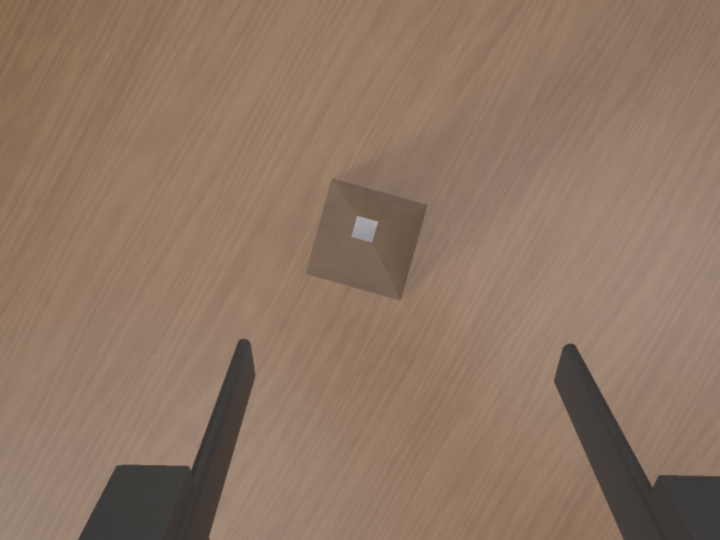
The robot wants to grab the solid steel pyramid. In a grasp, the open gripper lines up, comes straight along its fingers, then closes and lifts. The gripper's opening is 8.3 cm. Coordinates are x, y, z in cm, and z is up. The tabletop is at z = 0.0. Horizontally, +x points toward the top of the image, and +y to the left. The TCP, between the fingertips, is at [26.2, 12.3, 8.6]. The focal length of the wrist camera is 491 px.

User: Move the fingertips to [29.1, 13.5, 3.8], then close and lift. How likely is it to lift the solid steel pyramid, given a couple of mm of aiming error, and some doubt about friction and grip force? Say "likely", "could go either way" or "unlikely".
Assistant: could go either way

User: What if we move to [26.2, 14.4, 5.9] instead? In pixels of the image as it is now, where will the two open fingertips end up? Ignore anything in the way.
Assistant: [211, 340] and [461, 344]

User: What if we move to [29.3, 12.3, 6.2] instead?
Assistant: [271, 247] and [529, 250]
